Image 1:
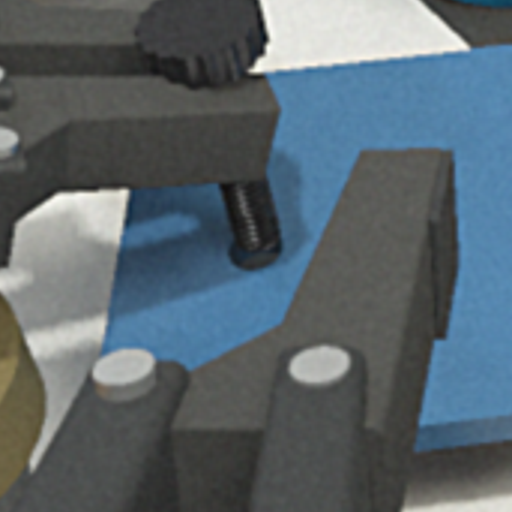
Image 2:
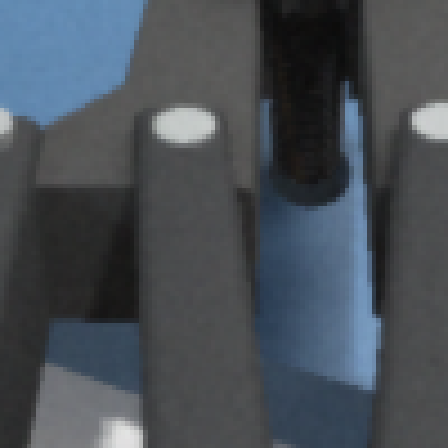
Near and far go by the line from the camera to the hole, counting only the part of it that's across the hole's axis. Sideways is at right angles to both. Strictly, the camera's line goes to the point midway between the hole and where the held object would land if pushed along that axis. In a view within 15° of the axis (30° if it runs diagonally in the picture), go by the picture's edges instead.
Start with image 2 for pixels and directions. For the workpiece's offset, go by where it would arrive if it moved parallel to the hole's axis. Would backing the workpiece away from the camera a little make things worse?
Yes
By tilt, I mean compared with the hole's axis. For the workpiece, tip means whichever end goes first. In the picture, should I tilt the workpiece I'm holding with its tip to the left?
Yes
